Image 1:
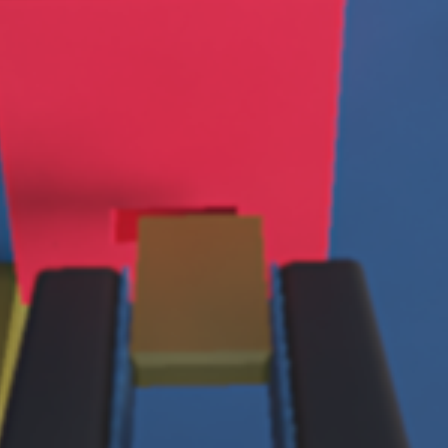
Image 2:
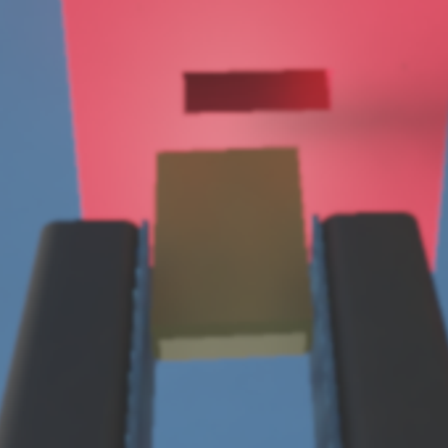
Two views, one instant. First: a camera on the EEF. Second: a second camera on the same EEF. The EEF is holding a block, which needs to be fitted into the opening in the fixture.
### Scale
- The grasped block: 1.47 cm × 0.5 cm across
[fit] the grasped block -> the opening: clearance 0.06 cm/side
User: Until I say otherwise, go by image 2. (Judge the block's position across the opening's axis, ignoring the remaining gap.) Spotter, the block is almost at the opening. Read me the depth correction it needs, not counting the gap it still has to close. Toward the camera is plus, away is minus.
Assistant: +4.8 mm
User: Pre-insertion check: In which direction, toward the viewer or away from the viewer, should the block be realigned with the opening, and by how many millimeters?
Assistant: Toward the viewer, 4.8 mm
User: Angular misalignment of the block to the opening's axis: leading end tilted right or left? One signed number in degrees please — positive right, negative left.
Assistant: -1
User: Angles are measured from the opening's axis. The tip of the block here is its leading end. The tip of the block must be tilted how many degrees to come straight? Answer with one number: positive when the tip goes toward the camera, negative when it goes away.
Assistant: -3°
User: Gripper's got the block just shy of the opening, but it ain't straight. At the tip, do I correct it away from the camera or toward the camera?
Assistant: Away
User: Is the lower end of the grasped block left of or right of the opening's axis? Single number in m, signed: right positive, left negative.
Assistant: -0.0034
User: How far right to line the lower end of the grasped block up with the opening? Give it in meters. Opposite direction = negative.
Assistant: +0.0034
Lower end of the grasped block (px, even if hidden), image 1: [201, 225]
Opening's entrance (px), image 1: [174, 224]
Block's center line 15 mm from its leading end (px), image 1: [200, 330]
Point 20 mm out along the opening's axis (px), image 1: [173, 369]
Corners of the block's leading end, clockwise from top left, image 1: [146, 216], [254, 214], [254, 235], [147, 236]
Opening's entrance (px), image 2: [257, 91]
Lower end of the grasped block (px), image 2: [227, 158]
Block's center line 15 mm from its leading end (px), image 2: [231, 291]
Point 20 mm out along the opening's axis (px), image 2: [264, 253]
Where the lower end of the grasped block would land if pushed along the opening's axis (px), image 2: [227, 125]
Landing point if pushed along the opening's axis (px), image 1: [200, 196]
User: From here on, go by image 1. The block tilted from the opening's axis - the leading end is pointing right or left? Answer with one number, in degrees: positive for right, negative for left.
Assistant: +1
